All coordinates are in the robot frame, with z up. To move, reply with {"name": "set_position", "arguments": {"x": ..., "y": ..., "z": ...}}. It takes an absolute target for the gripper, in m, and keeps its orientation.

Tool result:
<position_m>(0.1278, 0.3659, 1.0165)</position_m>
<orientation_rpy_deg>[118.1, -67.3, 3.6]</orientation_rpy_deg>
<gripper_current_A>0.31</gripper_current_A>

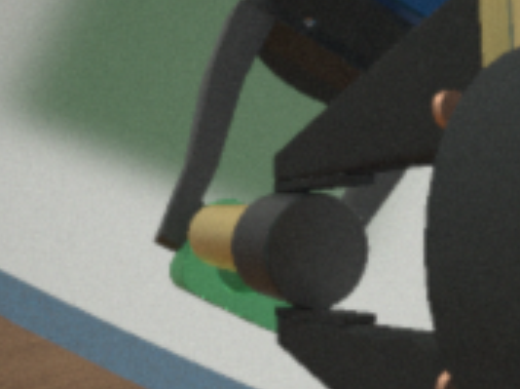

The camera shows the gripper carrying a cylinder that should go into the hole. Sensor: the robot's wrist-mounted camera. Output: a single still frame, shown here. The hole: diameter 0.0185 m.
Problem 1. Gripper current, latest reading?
0.31 A
